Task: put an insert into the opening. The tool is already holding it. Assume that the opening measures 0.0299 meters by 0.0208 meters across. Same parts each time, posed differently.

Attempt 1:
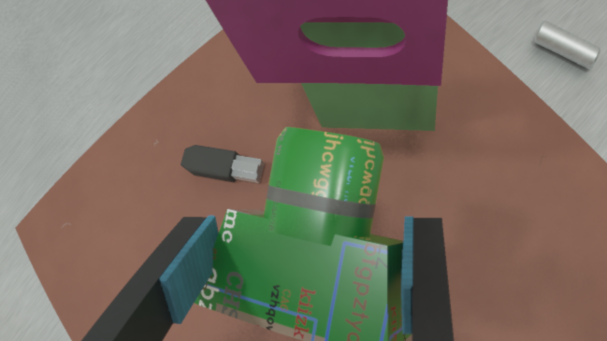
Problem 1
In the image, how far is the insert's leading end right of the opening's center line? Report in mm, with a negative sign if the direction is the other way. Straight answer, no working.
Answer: -2.3

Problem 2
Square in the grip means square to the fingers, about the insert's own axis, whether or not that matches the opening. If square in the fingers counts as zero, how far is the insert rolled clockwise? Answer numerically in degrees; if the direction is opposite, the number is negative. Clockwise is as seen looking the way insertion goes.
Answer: -14

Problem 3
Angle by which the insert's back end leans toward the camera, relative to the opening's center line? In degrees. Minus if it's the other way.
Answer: -16

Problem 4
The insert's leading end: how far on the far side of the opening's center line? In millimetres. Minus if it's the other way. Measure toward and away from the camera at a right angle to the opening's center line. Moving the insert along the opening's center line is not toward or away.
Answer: 6.2

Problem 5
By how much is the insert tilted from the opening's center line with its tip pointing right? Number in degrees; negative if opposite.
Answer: 5
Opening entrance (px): (351, 38)
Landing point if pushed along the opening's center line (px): (342, 48)

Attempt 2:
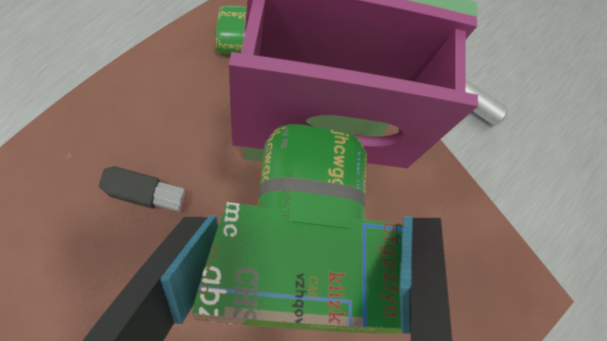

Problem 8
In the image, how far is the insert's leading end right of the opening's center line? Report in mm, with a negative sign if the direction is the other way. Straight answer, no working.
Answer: -10.5

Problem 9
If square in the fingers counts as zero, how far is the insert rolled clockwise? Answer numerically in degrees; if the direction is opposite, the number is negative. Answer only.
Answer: 23

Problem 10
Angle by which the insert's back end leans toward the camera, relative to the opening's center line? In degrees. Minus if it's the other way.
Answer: 6

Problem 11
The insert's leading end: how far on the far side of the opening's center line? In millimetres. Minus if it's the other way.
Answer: -1.7

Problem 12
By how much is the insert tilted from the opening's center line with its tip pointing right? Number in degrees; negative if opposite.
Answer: -1
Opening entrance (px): (353, 131)
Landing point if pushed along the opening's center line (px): (318, 126)

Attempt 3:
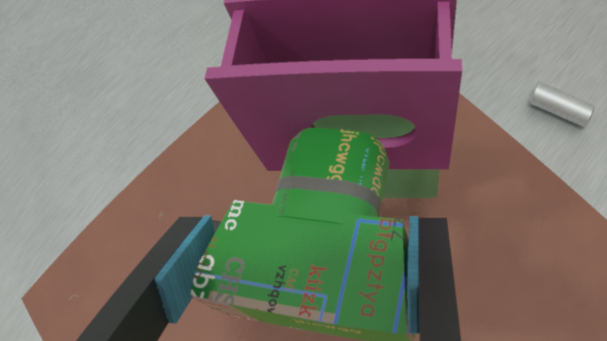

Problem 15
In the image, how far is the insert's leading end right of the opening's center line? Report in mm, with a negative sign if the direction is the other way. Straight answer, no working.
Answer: -6.1

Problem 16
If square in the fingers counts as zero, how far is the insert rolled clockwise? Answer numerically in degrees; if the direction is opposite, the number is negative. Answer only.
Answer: -5

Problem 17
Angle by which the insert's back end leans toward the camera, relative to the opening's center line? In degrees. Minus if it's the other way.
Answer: 3

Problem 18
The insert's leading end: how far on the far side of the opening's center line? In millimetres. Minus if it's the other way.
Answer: 4.4

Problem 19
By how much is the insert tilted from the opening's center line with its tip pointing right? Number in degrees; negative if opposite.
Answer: 10
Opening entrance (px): (363, 132)
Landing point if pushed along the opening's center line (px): (341, 138)

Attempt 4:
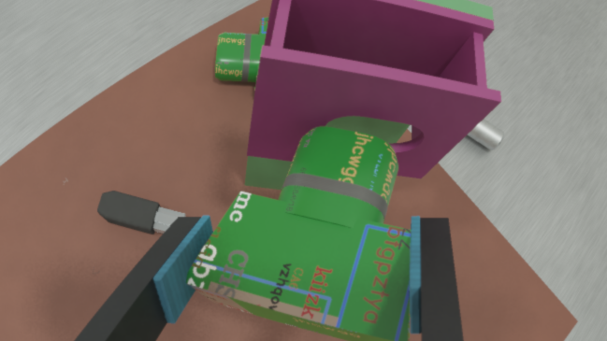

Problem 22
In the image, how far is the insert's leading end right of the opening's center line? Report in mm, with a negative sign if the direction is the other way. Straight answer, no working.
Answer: -6.2

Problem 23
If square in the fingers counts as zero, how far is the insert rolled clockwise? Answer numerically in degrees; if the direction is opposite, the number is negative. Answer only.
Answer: 1

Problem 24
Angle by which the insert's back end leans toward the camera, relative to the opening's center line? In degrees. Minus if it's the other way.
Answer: 4

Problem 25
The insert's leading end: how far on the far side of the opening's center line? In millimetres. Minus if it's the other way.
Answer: -1.6

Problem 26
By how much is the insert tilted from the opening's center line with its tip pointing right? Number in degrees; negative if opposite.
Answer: 14
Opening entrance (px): (373, 135)
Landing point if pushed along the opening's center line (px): (352, 132)

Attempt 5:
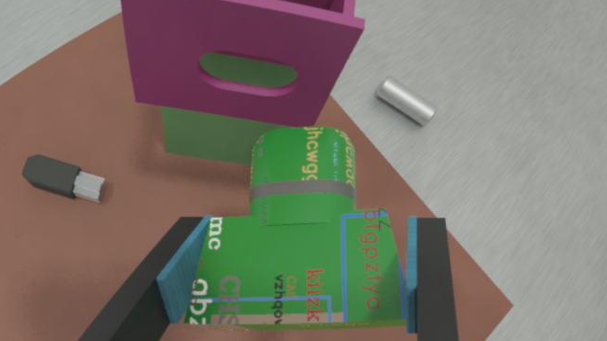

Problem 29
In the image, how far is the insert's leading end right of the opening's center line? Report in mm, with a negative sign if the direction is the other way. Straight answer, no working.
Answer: 19.1

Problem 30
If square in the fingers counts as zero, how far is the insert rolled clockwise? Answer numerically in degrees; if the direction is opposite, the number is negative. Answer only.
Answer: 0

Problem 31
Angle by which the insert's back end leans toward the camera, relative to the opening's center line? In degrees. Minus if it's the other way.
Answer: 0

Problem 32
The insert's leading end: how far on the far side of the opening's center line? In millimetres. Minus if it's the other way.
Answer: 5.6

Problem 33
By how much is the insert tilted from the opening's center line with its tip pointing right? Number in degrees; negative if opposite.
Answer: -3
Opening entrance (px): (247, 74)
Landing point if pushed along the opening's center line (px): (308, 93)

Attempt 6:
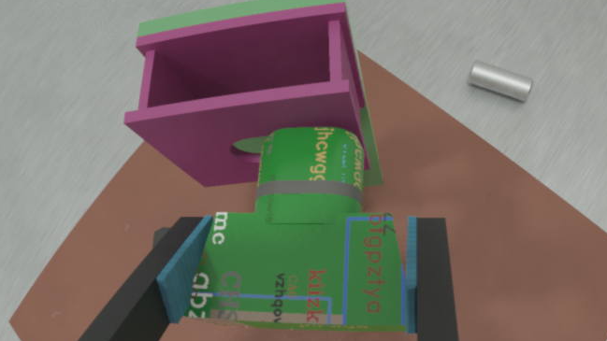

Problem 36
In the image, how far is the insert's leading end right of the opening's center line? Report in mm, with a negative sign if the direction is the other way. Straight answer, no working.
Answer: 10.6

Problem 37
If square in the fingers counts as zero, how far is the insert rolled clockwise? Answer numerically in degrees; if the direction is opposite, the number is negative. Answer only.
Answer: 0

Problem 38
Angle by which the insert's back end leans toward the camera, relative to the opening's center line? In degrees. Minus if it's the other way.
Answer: 2

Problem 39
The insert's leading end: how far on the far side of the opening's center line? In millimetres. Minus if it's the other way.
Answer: -8.9

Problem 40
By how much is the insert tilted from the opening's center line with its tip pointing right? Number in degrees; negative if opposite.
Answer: 6
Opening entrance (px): (278, 148)
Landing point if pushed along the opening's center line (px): (313, 136)
